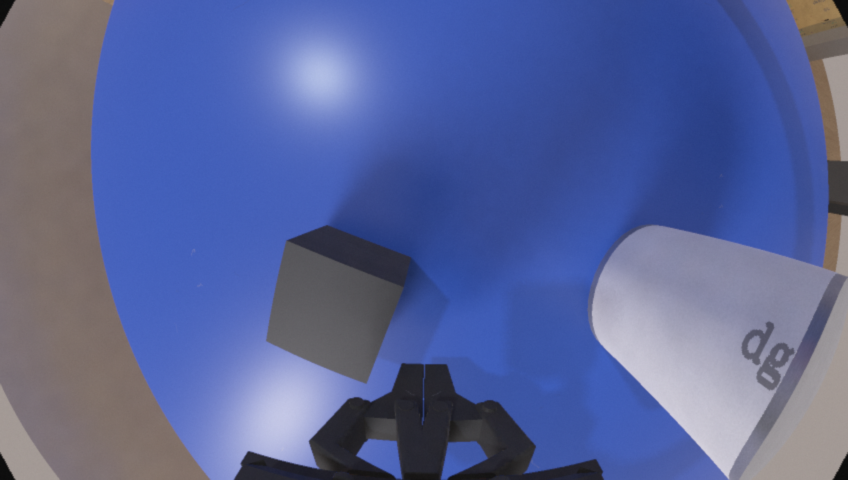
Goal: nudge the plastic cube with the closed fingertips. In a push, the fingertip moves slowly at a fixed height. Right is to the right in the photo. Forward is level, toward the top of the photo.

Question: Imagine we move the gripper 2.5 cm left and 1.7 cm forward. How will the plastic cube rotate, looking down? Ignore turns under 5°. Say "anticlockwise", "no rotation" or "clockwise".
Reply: clockwise

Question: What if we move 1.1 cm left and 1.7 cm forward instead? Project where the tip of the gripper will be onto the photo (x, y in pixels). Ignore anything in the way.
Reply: (394, 337)

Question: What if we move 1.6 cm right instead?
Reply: (465, 373)

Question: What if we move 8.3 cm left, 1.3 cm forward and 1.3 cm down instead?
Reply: (248, 319)

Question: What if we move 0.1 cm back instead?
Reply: (424, 375)

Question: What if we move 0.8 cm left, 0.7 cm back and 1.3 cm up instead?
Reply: (402, 408)

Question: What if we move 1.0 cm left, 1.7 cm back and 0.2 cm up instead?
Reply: (400, 408)
